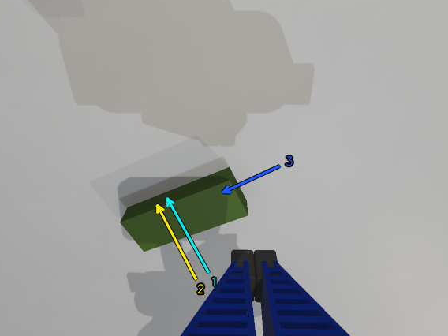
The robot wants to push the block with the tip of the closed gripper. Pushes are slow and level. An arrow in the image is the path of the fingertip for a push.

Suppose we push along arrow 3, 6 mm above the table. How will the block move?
It slides along with almost no turn.
